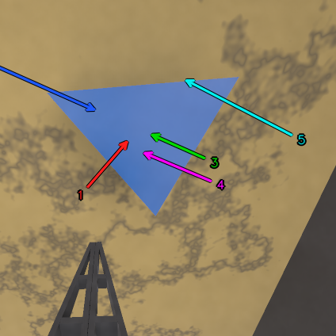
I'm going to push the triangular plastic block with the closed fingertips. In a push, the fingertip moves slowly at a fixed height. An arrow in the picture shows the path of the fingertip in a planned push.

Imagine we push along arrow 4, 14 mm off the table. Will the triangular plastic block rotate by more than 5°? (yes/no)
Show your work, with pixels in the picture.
The push goes from (210, 180) to (144, 153).
In the picture, it goes mostly left.
The center of mass is at (140, 130).
The push's line passes below the center of mass.
Pushing left, below the center of mass, turns it clockwise.
Answer: yes
